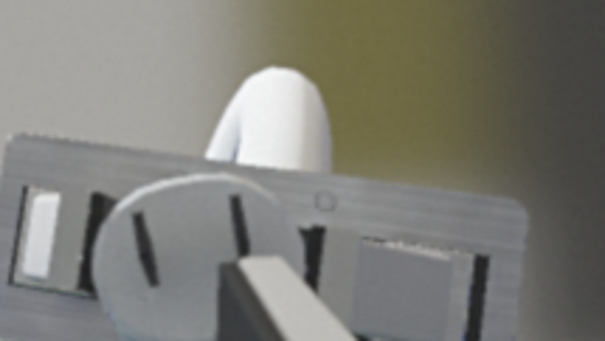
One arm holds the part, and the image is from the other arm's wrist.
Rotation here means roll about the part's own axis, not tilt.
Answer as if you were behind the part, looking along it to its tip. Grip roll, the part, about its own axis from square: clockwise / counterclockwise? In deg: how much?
19 degrees clockwise

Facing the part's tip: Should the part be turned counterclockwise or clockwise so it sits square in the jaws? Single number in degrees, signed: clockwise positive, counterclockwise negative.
19

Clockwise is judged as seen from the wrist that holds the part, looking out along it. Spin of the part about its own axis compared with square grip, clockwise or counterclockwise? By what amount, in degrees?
19 degrees clockwise
